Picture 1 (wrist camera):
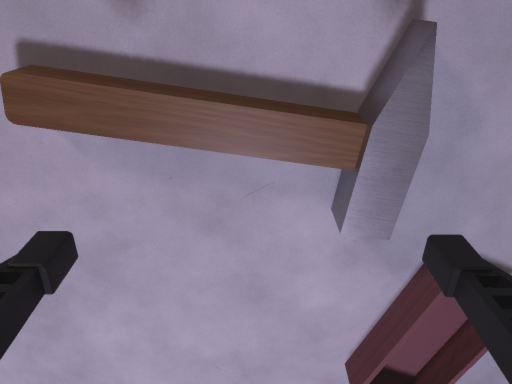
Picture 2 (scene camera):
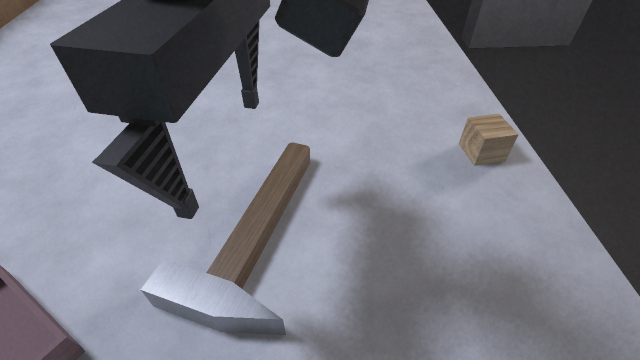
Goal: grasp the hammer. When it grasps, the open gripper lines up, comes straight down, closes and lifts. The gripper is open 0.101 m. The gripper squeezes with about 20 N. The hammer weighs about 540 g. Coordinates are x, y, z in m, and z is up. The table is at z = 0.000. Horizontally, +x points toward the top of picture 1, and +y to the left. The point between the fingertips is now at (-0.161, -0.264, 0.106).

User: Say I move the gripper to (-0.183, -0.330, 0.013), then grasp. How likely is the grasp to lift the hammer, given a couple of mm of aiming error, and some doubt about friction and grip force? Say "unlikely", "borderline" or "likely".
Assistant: likely
